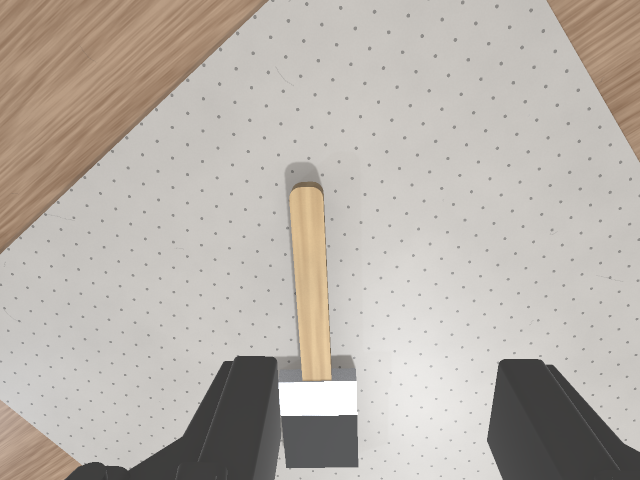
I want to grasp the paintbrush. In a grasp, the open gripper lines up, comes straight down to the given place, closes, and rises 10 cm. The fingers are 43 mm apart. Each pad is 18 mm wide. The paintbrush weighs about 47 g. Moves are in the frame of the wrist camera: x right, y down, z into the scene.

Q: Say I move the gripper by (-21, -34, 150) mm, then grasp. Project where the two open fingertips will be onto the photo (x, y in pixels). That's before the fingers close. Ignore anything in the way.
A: (265, 237) and (345, 238)

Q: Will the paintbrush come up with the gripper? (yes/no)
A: no

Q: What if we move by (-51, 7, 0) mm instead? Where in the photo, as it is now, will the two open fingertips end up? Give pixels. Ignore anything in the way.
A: (30, 434) and (238, 437)

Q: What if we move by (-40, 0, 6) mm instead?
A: (99, 388) and (295, 391)

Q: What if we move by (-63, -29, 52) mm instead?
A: (96, 251) and (230, 251)
